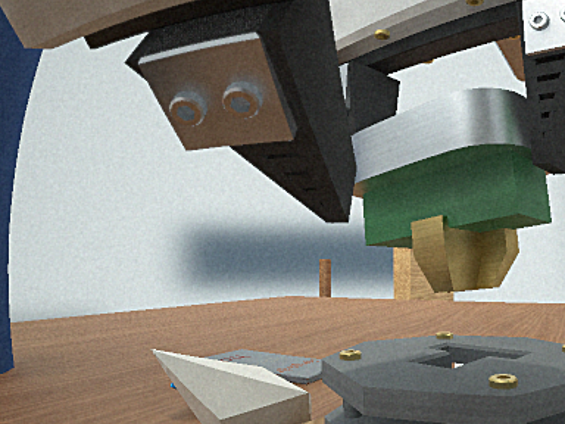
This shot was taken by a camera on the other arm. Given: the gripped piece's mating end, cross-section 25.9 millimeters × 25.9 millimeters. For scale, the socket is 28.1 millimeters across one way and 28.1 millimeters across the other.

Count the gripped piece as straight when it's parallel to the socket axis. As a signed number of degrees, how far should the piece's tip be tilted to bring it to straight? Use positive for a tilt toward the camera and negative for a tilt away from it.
-4°
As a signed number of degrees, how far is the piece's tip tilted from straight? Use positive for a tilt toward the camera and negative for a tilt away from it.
+4°
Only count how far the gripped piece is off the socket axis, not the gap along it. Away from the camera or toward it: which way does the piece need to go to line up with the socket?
toward
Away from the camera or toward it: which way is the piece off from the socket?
away
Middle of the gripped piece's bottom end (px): x=460, y=290
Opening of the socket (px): x=460, y=355
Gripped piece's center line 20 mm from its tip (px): x=453, y=219
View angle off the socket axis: 79°
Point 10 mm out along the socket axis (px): x=461, y=318
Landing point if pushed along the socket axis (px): x=460, y=352
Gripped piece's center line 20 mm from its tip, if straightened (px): x=460, y=218
